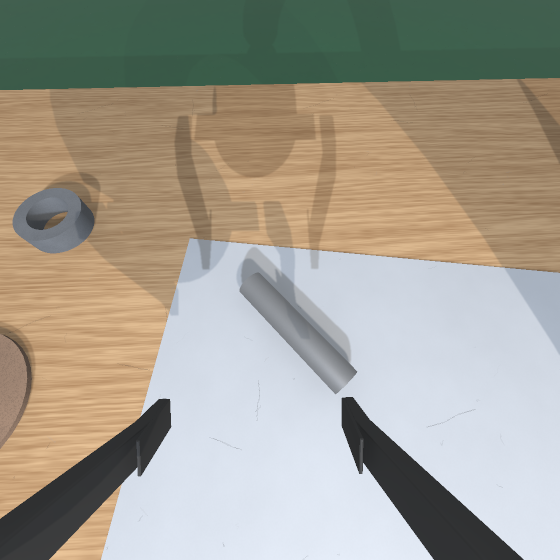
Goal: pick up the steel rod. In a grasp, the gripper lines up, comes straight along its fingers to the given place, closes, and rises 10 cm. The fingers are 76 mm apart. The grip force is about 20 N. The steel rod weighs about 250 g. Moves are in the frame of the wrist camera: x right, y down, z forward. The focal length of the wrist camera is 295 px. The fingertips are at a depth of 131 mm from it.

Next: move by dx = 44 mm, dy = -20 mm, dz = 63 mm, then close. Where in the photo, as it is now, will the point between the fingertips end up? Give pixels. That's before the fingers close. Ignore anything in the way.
(330, 338)

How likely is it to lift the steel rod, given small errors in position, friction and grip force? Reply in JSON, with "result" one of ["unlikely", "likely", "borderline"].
{"result": "unlikely"}
